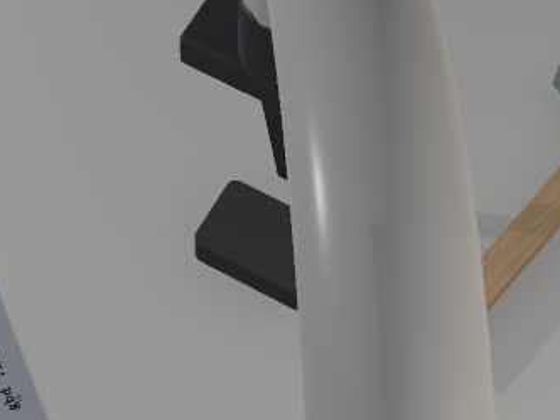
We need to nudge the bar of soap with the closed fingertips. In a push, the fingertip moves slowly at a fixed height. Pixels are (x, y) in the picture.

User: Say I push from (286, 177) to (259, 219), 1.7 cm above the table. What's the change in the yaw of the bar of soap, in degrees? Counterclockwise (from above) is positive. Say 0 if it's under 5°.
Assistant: 7
